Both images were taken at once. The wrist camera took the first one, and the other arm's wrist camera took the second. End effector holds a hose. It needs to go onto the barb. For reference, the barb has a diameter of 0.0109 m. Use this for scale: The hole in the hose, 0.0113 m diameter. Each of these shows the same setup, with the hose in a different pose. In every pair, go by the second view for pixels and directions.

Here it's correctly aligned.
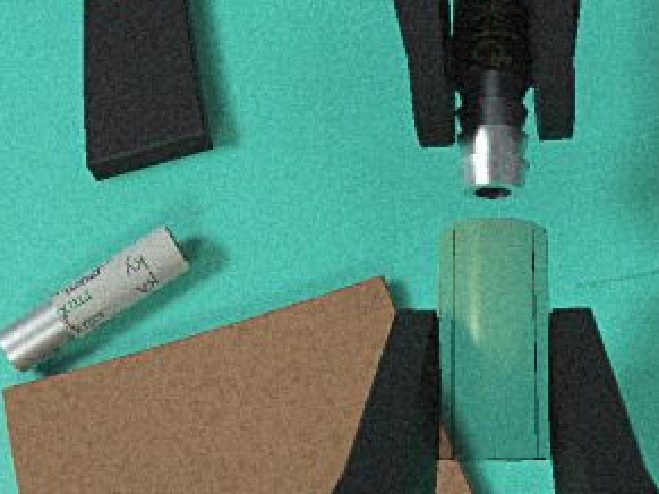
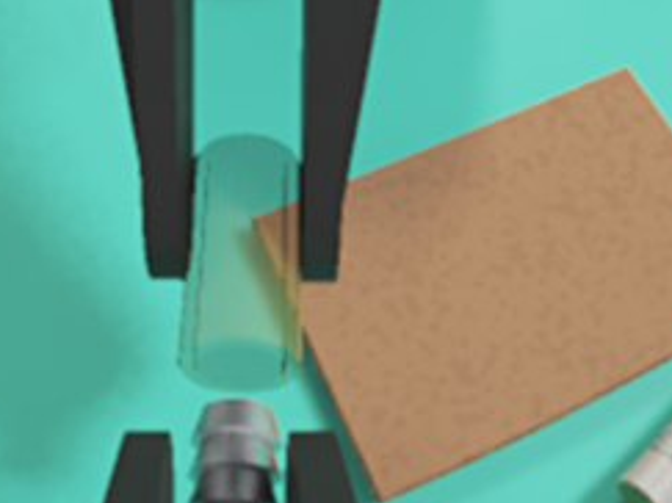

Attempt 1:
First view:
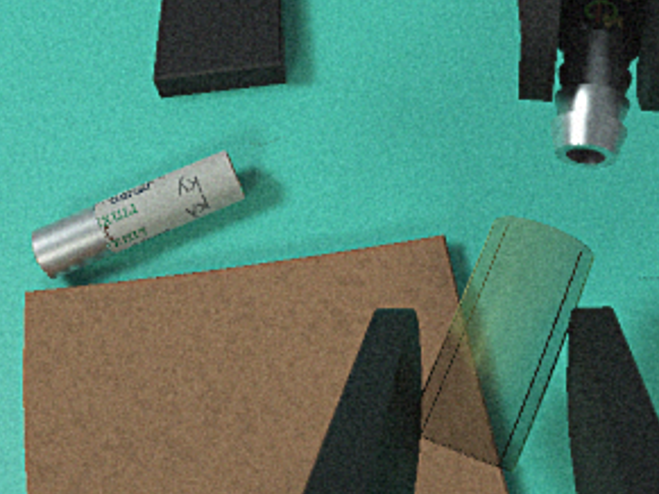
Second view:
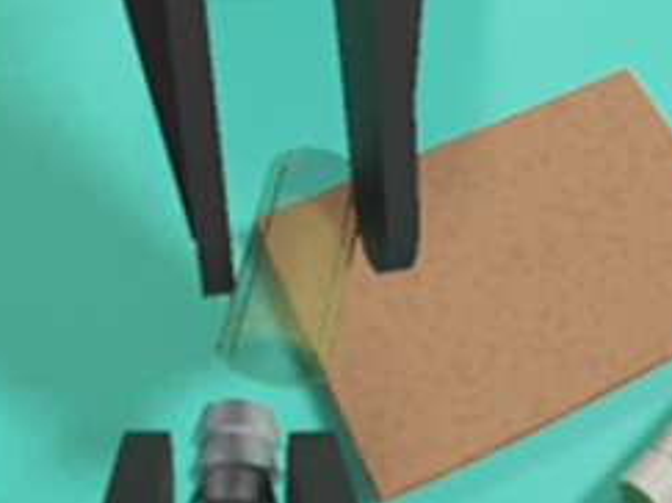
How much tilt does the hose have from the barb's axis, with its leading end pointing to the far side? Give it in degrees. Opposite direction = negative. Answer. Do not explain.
0
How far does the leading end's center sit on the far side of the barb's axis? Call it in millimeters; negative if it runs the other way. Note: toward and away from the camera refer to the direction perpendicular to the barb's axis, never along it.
7
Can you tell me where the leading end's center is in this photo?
x=271, y=363
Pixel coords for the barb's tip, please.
x=237, y=412

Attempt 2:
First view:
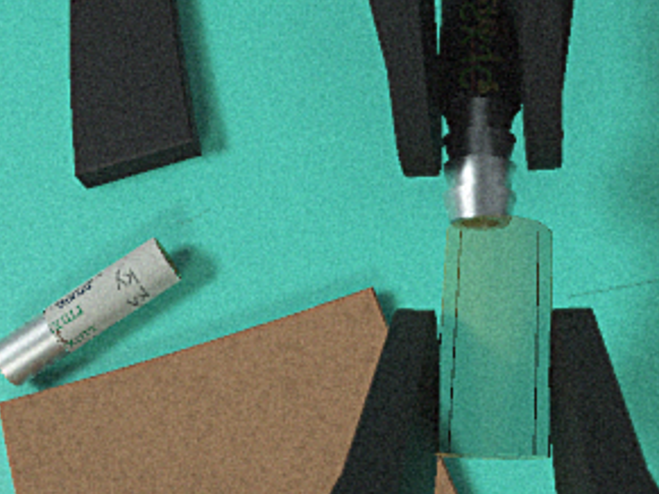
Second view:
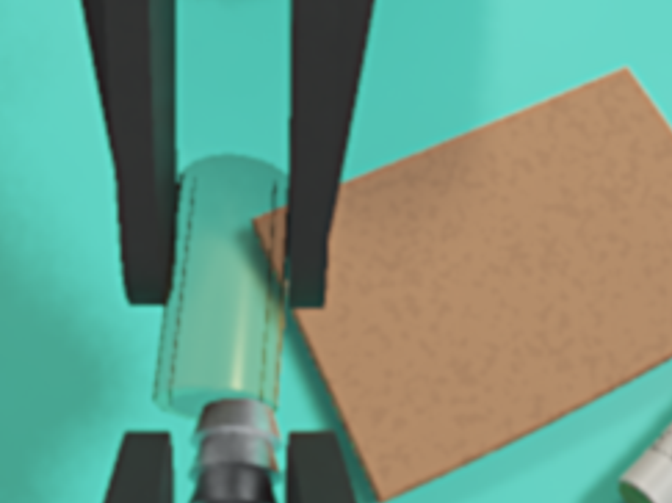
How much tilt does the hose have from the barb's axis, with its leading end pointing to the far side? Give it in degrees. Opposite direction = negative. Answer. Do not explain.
7
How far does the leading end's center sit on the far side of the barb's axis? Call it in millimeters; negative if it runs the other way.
1
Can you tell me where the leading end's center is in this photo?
x=214, y=407
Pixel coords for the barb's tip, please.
x=237, y=412

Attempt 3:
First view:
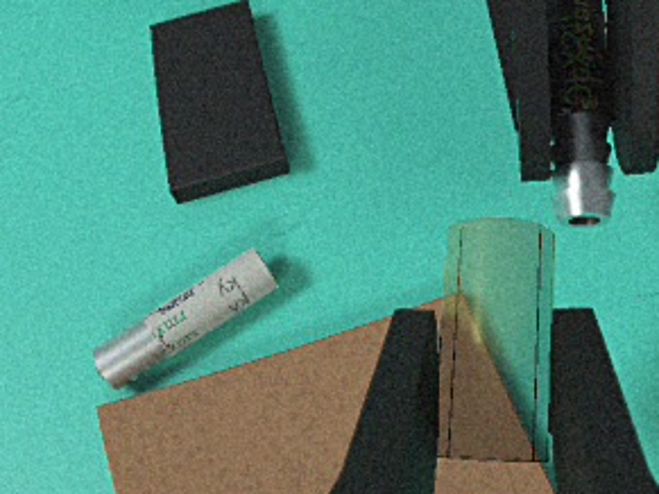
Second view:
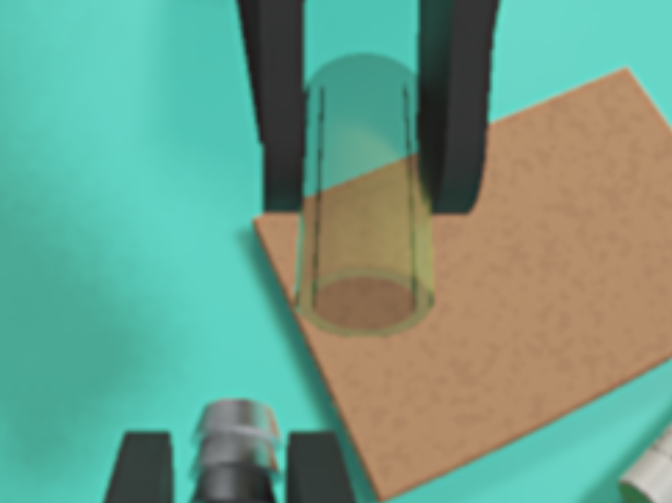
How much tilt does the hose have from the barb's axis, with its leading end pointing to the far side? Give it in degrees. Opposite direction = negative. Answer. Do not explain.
0
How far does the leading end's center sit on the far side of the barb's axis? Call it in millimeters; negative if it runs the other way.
-15
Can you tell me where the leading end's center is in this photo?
x=364, y=305
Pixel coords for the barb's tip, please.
x=237, y=412
